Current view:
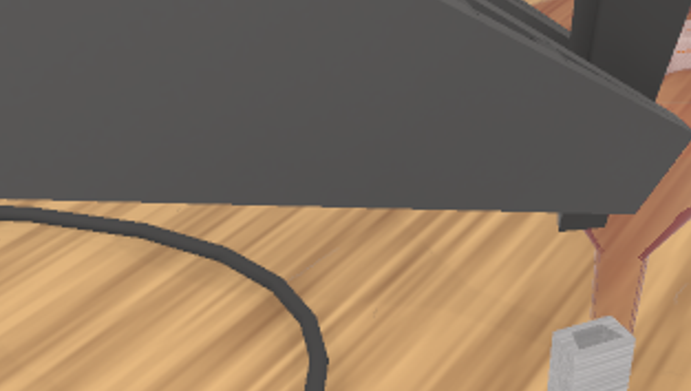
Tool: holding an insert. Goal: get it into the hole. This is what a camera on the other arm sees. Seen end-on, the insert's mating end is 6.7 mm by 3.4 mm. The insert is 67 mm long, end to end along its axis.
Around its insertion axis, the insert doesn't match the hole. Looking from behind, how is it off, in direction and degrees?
Clockwise by 11°
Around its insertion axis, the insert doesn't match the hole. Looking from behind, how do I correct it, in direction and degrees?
Counter-clockwise by 11°
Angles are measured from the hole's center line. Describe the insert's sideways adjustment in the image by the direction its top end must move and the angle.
Left, 6°
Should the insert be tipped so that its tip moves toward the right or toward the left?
Its tip should move toward the right.
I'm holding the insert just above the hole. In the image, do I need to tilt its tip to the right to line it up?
Yes
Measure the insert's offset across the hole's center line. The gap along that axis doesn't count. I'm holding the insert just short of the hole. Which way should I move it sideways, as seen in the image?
Right.
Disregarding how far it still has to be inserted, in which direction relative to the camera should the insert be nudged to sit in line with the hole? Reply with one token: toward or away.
away
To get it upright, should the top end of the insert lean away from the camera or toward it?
away
